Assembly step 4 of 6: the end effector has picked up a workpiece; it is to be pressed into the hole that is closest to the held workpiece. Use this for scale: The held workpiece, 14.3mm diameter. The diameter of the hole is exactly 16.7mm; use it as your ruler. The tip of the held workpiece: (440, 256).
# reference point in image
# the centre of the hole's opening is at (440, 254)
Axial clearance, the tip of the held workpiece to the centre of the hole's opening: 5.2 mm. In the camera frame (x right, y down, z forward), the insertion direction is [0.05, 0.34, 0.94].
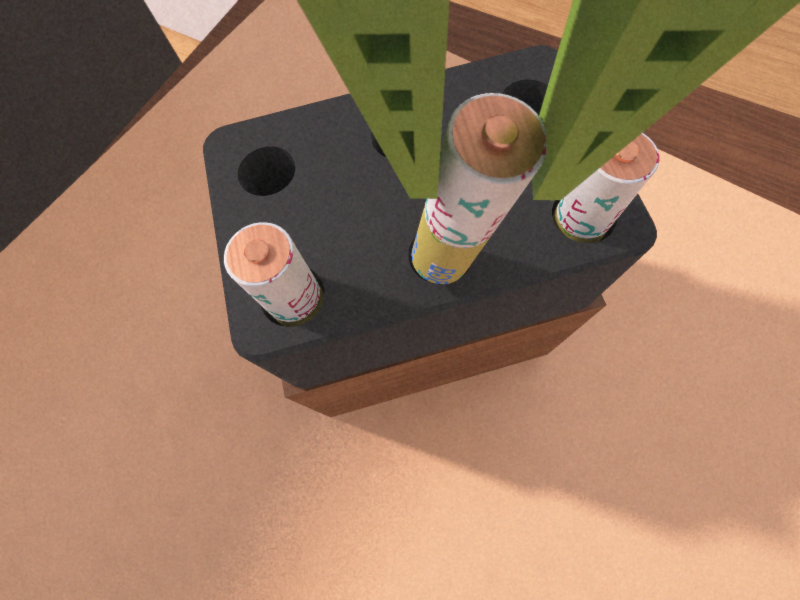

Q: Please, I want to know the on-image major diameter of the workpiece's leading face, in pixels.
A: 58
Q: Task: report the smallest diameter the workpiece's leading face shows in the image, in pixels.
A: 54
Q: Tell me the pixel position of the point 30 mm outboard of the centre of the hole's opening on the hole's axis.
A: (446, 189)
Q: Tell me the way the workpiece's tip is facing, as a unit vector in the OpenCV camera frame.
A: [-0.07, 0.25, 0.97]
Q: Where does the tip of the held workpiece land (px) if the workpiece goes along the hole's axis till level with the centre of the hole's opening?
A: (439, 265)
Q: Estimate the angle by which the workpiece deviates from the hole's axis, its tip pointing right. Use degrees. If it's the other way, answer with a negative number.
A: -8
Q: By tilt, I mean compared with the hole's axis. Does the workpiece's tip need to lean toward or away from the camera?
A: It needs to lean toward the camera.
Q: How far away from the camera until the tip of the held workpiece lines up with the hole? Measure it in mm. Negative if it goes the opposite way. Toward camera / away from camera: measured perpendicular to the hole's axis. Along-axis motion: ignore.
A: 3
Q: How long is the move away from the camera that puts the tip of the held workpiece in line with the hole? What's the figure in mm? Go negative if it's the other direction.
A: 3
